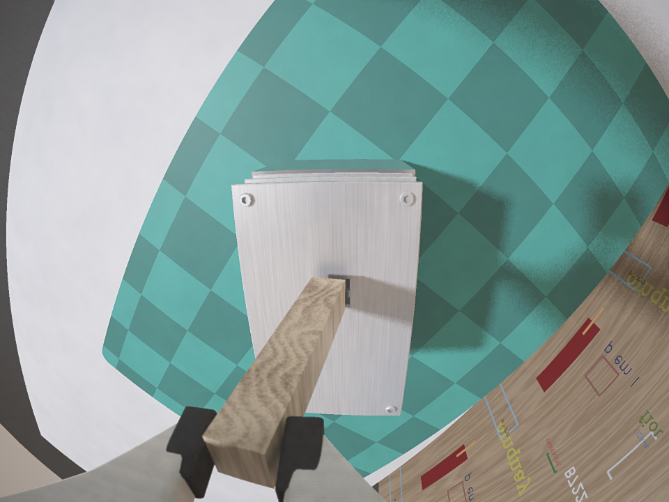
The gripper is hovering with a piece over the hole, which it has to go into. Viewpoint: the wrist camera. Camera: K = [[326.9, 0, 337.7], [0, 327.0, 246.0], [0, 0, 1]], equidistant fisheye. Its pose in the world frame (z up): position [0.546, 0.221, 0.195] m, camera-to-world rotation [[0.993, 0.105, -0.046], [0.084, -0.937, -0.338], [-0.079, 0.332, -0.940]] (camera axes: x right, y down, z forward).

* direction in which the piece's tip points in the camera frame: [0.20, -0.30, 0.93]
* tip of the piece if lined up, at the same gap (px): (332, 302)

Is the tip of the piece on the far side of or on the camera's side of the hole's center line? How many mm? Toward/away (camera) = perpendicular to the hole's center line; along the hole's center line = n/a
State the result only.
3.1 mm to the camera's side

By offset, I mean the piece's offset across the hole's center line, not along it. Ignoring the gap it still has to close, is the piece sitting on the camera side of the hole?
Yes
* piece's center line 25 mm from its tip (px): (309, 330)
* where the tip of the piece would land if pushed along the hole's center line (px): (330, 285)
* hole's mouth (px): (333, 293)

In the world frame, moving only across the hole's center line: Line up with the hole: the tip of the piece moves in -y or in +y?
-y

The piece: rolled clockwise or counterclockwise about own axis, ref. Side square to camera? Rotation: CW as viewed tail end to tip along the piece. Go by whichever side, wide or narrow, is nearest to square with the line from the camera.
counterclockwise

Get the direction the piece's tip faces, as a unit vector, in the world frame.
[0.12, -0.01, -0.99]

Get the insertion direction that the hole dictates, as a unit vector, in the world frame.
[0.00, 0.00, -1.00]
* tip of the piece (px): (328, 293)

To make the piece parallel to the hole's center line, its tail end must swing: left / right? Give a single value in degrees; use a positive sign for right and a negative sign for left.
+7.0

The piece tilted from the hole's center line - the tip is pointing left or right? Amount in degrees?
7.0° right

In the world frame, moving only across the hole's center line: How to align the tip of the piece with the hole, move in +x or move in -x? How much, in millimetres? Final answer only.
1.5 mm +x

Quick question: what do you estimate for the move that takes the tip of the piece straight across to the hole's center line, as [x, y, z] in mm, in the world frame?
[1.5, -3.3, 0.0]
